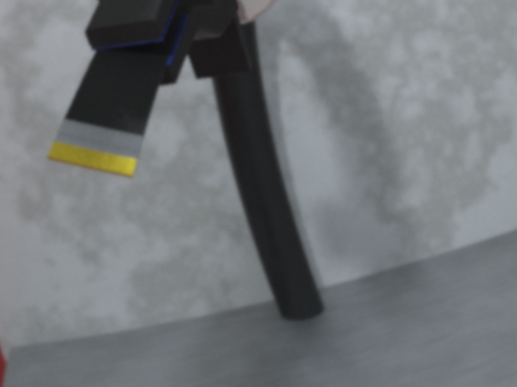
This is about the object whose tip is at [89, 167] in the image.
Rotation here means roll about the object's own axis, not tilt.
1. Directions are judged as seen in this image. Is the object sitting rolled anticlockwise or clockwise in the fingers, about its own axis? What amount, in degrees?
clockwise, 22°

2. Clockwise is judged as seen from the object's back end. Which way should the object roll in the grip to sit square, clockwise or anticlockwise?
clockwise

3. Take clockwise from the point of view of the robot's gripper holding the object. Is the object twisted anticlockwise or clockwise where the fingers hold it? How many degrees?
anticlockwise, 22°
